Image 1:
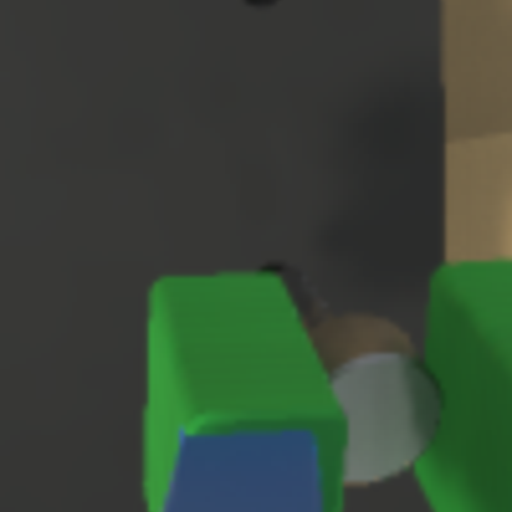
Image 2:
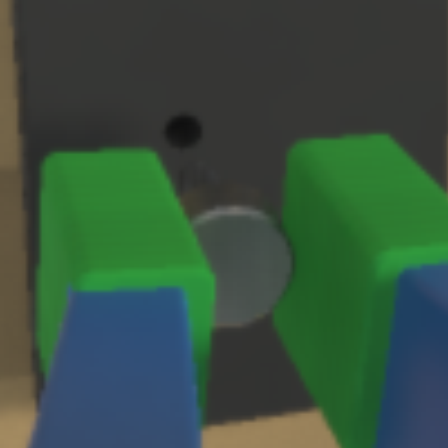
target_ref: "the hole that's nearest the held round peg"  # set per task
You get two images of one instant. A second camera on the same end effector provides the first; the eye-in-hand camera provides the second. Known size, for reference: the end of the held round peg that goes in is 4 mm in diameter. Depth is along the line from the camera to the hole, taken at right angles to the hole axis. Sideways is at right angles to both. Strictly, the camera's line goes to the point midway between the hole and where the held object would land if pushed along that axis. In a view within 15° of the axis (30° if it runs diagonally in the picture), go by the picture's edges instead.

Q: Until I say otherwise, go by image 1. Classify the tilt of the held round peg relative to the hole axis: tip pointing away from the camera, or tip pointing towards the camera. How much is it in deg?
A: 5° towards
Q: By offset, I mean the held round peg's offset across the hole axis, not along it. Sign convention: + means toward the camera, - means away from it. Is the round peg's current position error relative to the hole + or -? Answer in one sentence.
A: The error is +.
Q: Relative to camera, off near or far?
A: Near
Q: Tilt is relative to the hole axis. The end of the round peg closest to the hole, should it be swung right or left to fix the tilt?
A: It should be swung right.
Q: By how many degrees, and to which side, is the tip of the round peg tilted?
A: 3° to the left
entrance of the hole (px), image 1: (274, 283)
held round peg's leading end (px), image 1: (287, 285)
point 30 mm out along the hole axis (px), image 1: (334, 412)
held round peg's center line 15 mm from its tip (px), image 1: (331, 355)
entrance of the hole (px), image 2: (183, 132)
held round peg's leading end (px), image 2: (195, 177)
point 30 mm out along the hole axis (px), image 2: (242, 239)
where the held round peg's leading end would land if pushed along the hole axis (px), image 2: (183, 153)
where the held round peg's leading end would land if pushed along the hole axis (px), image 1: (274, 258)
